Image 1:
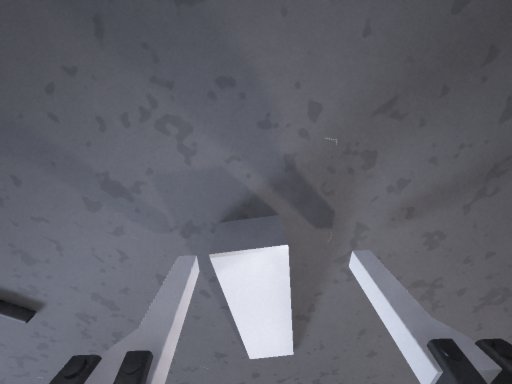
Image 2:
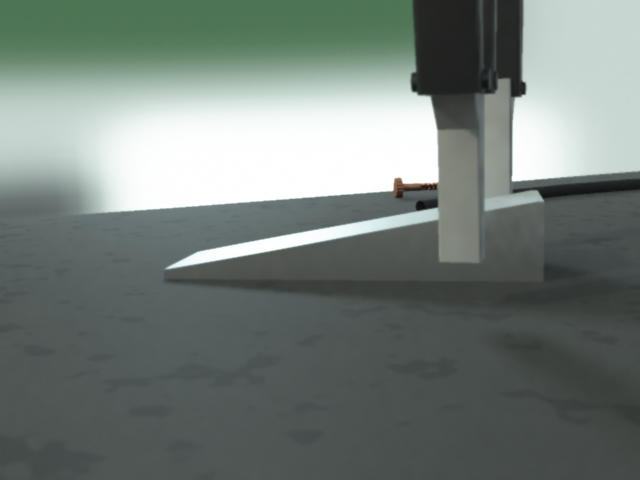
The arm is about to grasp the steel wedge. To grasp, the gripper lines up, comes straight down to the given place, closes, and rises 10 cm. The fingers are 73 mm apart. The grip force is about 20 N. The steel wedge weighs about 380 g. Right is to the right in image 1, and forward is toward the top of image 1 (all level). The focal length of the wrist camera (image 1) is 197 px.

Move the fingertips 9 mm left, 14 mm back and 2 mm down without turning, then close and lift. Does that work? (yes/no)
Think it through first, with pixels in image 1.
Open fingertips: (183, 282) and (325, 277)
Their height above the table: 11 mm
Way in: clear.
The fingers overlap it by 9 mm from their tips.
Width at the pads: 32 mm
Once gripped, the pads press on it about 5° from head-on.
Weight: about 380 g
Center of mass: (259, 292), 13 mm horizontally from the middle of where it's gripped
The pads can hold that.
Answer: yes

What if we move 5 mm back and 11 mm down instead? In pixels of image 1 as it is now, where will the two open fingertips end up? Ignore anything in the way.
(204, 254) and (339, 250)
